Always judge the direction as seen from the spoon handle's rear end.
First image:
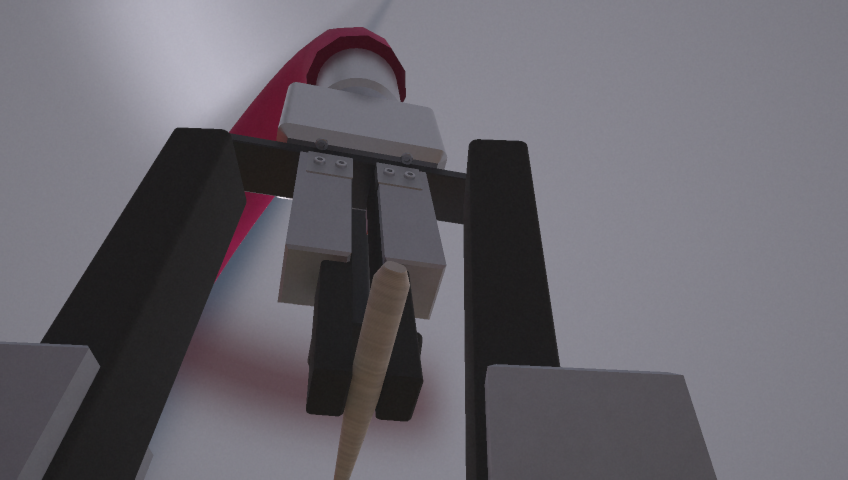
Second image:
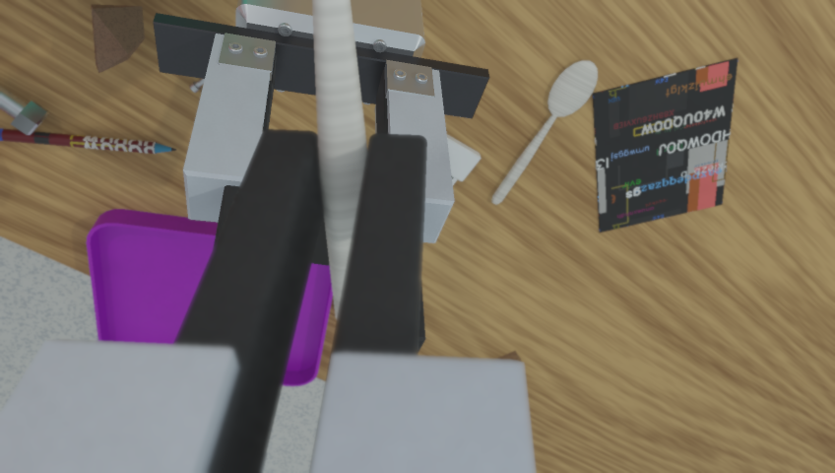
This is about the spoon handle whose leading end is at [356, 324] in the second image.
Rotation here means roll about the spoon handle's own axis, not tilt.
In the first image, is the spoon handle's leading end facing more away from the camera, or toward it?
toward
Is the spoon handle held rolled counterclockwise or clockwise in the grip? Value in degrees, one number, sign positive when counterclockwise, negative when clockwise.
22
